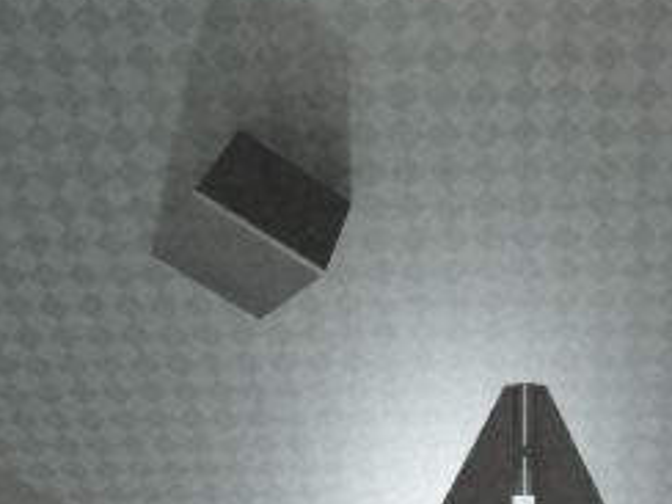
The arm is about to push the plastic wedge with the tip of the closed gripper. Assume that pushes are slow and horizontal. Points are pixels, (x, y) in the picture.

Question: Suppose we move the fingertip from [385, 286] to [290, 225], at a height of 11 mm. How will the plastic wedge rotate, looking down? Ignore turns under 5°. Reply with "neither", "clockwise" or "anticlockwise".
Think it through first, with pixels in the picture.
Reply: In the picture, it goes mostly left.
The center of mass is at [252, 231]. Projected to the push's height, it's at [255, 226].
The push's line passes above the center of mass.
Pushing left, above the center of mass, turns it counterclockwise.
Answer: anticlockwise
